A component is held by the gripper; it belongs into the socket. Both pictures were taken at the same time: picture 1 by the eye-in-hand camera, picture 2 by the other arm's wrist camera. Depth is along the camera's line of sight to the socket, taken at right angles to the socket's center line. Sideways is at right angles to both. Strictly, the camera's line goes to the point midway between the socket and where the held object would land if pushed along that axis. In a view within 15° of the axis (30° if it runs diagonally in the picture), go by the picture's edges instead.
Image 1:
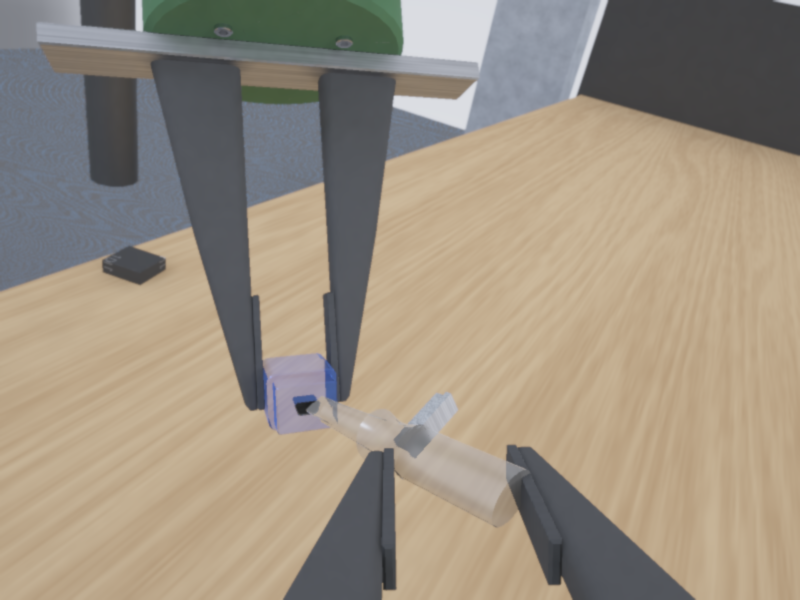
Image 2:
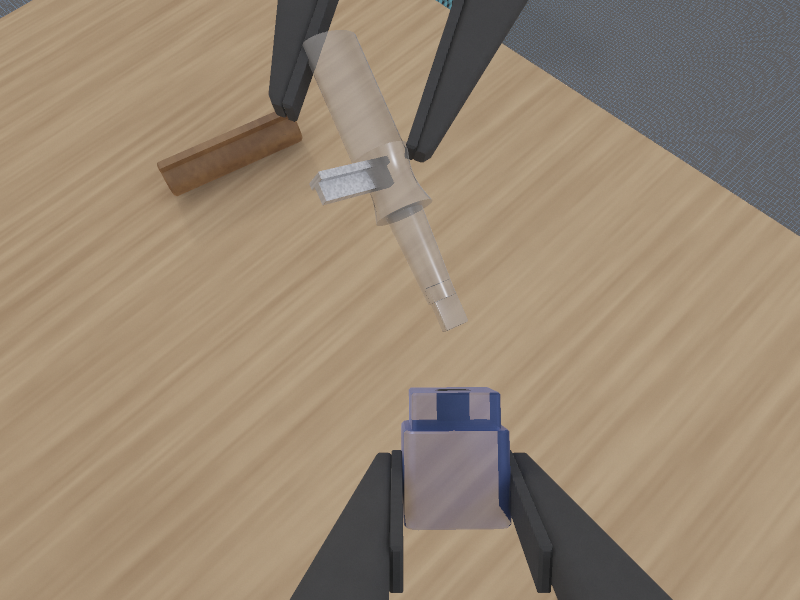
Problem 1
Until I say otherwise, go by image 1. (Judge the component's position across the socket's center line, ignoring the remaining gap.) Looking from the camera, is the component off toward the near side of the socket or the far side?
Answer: Near side

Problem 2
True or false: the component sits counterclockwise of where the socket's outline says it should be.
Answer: True.

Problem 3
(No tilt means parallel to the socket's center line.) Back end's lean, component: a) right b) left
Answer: a

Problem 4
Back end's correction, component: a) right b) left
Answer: b
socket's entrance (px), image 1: x=307, y=408
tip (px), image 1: x=315, y=406
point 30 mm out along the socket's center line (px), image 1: x=332, y=455
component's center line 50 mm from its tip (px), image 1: x=468, y=477
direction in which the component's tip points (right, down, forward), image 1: [-0.67, -0.13, 0.73]
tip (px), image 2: x=454, y=327
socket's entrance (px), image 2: x=452, y=389
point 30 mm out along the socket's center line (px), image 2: x=450, y=236
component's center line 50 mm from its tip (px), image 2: x=349, y=88
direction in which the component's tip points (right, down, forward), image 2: [0.40, 0.92, -0.06]
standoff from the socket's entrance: 12 mm
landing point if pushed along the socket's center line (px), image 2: x=455, y=392
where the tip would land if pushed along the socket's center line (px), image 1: x=307, y=390

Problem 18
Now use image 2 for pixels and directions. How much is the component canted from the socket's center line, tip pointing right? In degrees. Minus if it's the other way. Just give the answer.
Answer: 23

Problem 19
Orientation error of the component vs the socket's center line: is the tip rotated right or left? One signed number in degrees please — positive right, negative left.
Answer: 23
